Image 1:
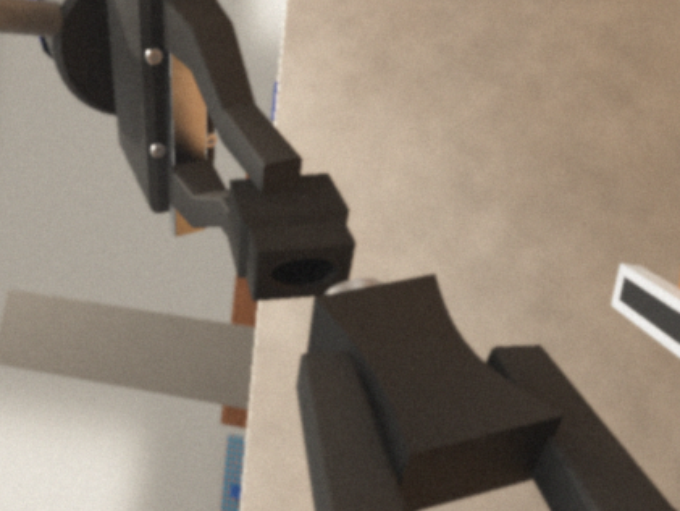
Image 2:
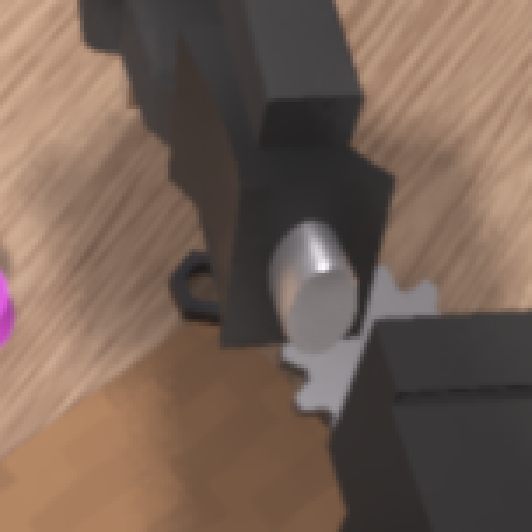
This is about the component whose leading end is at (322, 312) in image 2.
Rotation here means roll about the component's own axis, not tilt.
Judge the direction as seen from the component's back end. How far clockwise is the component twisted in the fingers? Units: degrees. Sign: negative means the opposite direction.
0
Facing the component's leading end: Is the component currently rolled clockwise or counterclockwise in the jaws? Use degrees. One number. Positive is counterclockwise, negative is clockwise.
0
